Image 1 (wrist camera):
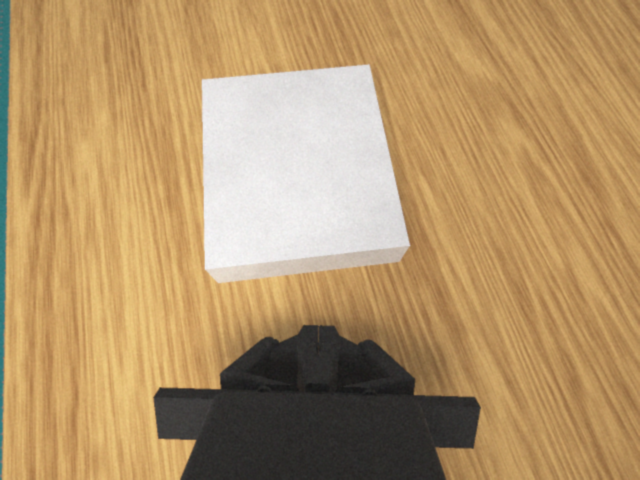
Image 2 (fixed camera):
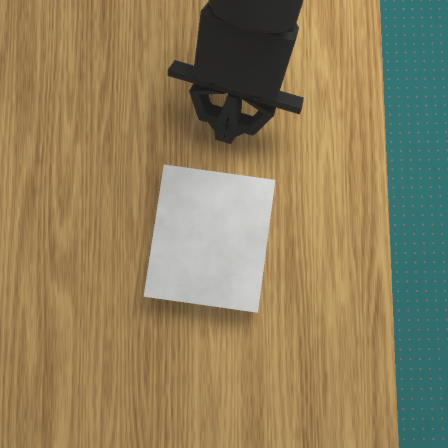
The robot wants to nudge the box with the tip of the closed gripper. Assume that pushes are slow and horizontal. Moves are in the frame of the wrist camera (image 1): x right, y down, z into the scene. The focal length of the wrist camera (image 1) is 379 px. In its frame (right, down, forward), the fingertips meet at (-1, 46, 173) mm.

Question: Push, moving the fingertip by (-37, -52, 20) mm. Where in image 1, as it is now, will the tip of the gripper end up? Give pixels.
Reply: (247, 229)

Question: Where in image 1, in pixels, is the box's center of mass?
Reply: (297, 168)

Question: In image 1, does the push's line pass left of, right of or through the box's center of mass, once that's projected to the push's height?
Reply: Left of it

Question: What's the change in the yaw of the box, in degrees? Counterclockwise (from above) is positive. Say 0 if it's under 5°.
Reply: -19
